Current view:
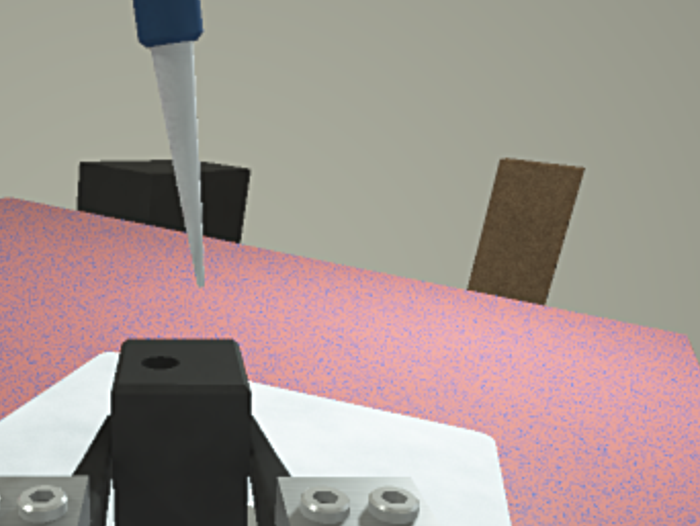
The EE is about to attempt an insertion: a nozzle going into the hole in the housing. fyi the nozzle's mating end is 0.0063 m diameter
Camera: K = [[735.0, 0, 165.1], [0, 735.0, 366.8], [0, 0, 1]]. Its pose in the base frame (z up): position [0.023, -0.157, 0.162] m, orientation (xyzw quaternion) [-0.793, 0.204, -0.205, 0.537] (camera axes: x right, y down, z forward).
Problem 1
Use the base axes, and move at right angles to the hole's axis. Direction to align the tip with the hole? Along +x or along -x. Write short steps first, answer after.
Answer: Move right ≈ -6.9 mm, along [0.82, -0.56, 0.11]
Move to the far side ≈ 6.7 mm, along [0.56, 0.83, -0.01]
x: -6.9 × 0.82 + 6.7 × 0.56 = -1.9 mm
So: -x

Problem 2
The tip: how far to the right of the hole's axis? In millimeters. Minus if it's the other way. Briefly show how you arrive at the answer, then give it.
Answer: Tip at [201, 286], hole at [160, 362]
Gap along the axis ≈ 15.5 mm
Pushed straight in, it lands at [200, 375]
Its miss has a component of 39.8 px right
Scale that way ≈ 5.75 px/mm
Offset = 39.8 / 5.75 = 6.9 mm
So: 6.9

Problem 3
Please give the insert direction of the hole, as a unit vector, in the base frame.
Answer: [0.09, -0.07, -0.99]

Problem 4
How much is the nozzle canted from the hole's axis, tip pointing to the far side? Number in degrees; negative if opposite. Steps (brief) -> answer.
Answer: If it were straight, the nozzle would be seen about 77° from end-on
It's seen about 74° from end-on
Its tail end leans 77 - 74 = 3° to the near side, so its tip points to the far side
So: 3

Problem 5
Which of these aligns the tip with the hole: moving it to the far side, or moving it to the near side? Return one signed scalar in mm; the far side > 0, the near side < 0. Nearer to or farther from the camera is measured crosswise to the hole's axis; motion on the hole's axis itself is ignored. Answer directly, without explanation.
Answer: 6.7

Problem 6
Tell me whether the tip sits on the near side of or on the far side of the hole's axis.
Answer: Near side

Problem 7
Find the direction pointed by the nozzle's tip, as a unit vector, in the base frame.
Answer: [0.22, -0.10, -0.97]

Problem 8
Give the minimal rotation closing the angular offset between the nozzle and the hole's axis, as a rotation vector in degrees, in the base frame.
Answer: [2, 8, 0]
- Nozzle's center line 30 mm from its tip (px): [177, 91]
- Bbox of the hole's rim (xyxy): [140, 356, 179, 369]
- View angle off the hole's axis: 71°
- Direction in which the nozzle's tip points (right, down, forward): [0.14, 0.92, 0.37]
